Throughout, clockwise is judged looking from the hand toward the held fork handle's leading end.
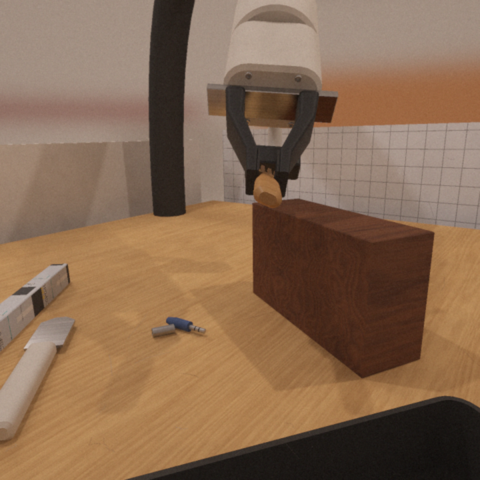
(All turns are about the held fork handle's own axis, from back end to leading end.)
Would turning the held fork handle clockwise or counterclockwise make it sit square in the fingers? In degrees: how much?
Clockwise, 20 degrees
